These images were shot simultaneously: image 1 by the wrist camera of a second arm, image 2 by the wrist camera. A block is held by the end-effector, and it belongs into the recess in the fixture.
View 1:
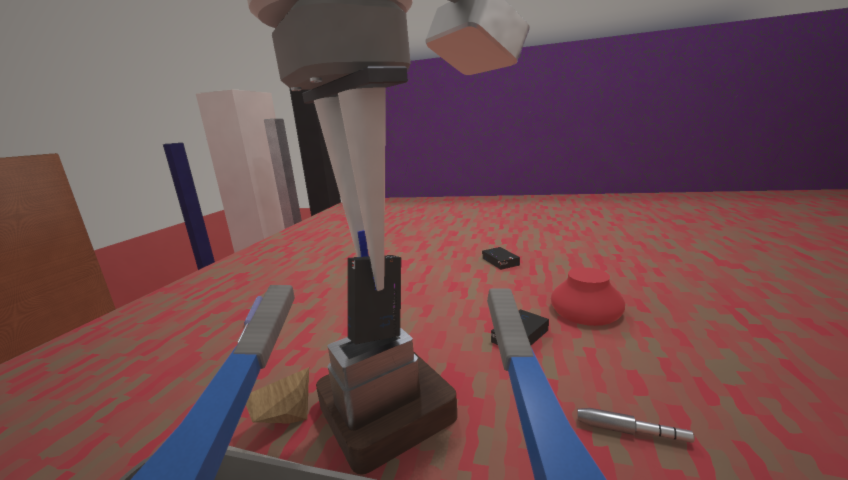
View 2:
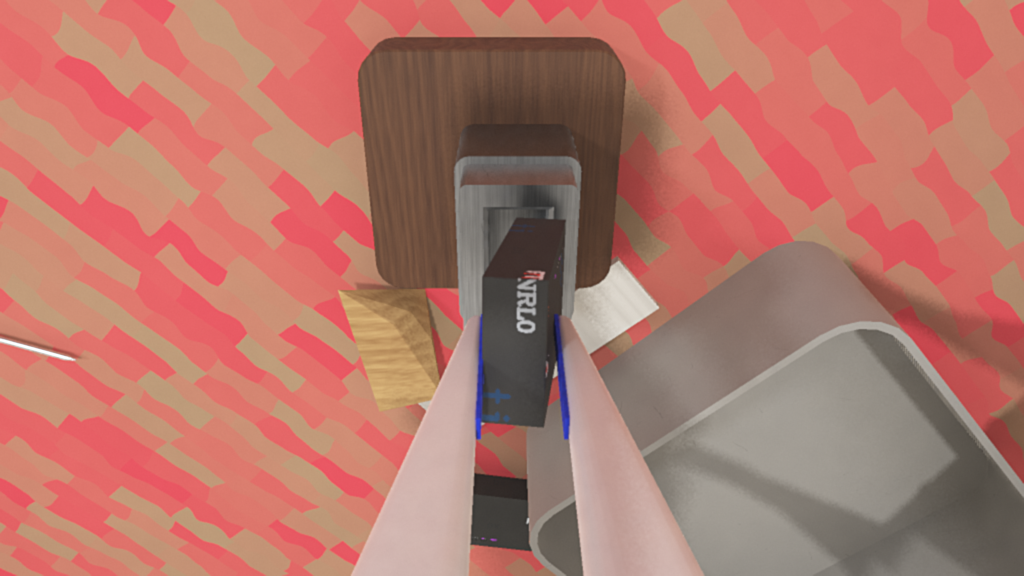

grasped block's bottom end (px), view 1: (374, 337)
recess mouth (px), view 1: (370, 341)
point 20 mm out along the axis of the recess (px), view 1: (366, 312)
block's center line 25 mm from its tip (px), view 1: (374, 295)
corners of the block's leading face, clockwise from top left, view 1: (347, 338), (391, 330), (400, 335), (355, 344)
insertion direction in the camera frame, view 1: [0.07, 0.95, 0.31]
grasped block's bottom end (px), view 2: (539, 276)
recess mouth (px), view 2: (517, 269)
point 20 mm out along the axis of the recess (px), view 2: (519, 311)
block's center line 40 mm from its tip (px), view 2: (519, 338)
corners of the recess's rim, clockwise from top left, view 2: (487, 211), (549, 211), (545, 323), (489, 323)
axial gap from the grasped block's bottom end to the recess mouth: 6 mm
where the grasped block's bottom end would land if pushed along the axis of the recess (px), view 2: (538, 265)
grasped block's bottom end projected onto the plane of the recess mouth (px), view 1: (375, 345)
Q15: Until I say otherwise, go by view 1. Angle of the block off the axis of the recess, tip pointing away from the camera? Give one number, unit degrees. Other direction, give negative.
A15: -12
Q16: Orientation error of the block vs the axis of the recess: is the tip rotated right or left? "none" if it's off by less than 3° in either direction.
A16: left
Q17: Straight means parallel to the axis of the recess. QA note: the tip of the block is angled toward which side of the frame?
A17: Left
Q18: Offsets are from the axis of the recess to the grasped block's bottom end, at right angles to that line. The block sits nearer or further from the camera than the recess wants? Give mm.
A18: Nearer, 4 mm.
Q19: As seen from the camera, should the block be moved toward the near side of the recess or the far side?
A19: far
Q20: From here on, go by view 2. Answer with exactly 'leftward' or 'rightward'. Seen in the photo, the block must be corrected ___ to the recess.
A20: leftward
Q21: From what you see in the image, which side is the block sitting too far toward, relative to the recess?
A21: The right
